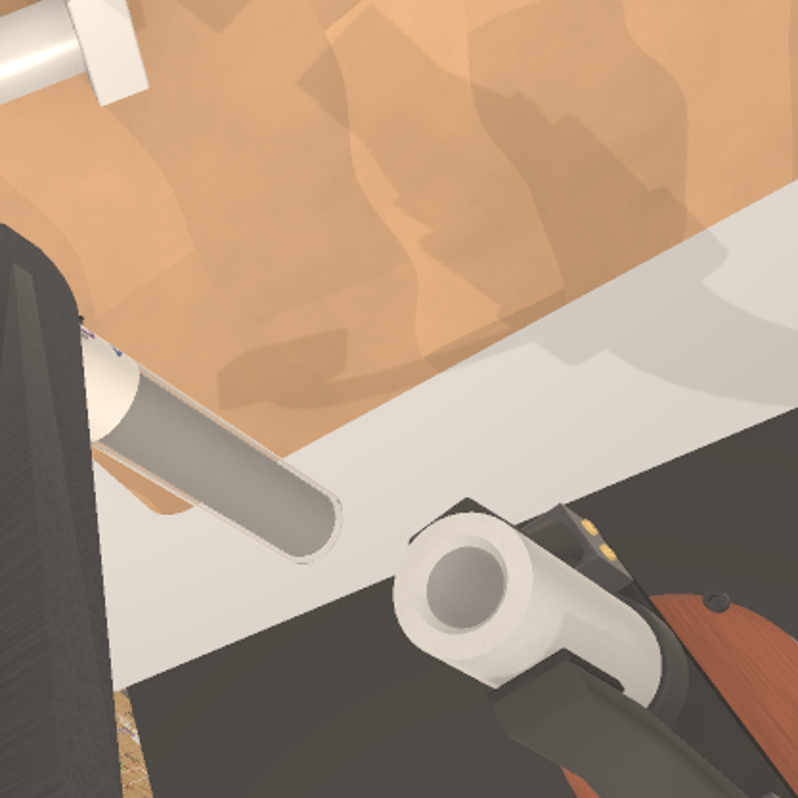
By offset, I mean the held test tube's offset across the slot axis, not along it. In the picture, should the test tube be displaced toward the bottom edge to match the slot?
No

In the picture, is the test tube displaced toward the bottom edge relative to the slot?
Yes

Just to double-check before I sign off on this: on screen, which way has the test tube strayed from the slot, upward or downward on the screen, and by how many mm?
Downward, 5 mm

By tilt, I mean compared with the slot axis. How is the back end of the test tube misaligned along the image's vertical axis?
Tilted up

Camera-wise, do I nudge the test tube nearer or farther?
nearer

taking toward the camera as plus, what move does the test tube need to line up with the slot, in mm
+8 mm

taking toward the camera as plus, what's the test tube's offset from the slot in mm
-8 mm
